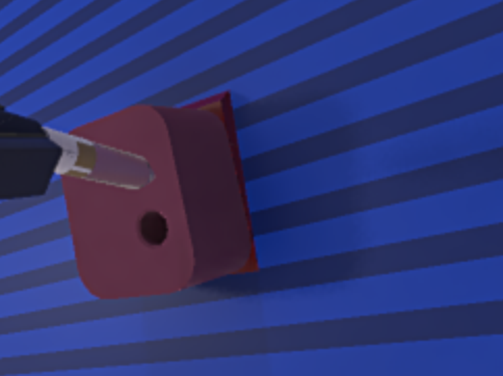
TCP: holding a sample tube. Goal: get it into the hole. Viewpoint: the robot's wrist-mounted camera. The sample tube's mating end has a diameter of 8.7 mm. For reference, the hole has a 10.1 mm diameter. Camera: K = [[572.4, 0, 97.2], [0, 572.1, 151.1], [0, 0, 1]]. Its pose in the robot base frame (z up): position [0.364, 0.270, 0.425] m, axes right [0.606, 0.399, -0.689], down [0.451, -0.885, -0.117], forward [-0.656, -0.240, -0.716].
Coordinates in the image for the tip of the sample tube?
(151, 176)
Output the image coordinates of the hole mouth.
(151, 228)
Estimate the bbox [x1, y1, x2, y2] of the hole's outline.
[138, 211, 166, 245]
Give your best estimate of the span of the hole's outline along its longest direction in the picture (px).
35
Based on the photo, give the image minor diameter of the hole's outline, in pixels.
28
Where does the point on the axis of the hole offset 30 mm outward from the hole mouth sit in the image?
(79, 241)
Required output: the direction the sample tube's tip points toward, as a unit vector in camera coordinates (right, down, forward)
[0.59, 0.17, 0.79]
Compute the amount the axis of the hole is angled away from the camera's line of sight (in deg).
37
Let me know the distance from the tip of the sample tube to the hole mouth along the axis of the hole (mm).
7.7
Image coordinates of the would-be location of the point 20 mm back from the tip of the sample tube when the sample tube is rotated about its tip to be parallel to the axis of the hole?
(102, 180)
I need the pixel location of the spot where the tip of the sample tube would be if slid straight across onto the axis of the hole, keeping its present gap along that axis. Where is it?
(135, 231)
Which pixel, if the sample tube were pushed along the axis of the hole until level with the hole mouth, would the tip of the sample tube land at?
(168, 175)
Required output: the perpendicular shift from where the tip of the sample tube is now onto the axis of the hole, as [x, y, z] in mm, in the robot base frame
[1.8, -16.3, -1.8]
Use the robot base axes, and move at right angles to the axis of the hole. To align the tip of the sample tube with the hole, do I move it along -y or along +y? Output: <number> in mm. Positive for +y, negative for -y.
-16.3
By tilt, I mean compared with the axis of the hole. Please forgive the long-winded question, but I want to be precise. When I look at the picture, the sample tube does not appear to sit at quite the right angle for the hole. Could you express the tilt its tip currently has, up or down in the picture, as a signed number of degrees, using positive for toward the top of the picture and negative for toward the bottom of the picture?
-9°
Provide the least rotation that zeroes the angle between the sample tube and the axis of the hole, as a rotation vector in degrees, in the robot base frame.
[12, 0, -1]
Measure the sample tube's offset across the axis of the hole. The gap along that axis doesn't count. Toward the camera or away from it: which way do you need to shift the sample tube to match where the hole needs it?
Away
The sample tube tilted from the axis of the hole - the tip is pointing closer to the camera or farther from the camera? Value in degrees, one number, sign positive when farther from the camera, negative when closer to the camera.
7
